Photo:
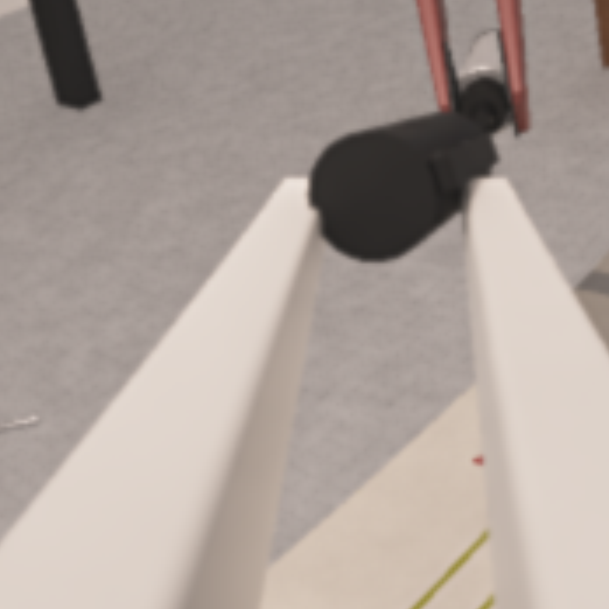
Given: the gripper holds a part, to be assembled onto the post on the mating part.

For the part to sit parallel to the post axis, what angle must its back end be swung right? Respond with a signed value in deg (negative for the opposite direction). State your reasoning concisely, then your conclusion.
Leading end at (443, 161)
30 mm back along its center line: (400, 182)
If it were straight, that would be at (427, 209)
The difference has a component of 27.4 px left
At about 7.38 px/mm, that's 27.4 / 7.38 = 3.7 mm
Its back end leans asin(3.7 / 30) = 7° that way, so its leading end points right
Answer: +7

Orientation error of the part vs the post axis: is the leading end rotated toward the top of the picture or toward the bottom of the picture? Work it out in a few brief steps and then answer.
Leading end at (443, 161)
30 mm back along its center line: (400, 182)
If it were straight, that would be at (427, 209)
The difference has a component of 25.2 px toward the top of the picture
At about 7.14 px/mm, that's 25.2 / 7.14 = 3.5 mm
Its back end leans asin(3.5 / 30) = 7° that way, so its leading end points toward the bottom of the picture
Answer: Down

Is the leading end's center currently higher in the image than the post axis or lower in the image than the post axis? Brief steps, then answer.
Leading end at (443, 161), post at (481, 121)
Gap along the axis ≈ 55.8 mm
Pushed straight on, it lands at (463, 104)
Its miss has a component of 16.1 px toward the top of the picture
Scale that way ≈ 4.55 px/mm
Offset = 16.1 / 4.55 = 3.5 mm
Answer: Higher

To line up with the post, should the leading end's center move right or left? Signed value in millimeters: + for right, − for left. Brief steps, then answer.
Leading end at (443, 161), post at (481, 121)
Gap along the axis ≈ 55.8 mm
Pushed straight on, it lands at (463, 104)
Its miss has a component of 18.5 px left
Scale that way ≈ 4.62 px/mm
Offset = 18.5 / 4.62 = 4.0 mm
Answer: +4.0
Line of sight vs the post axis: 11 degrees
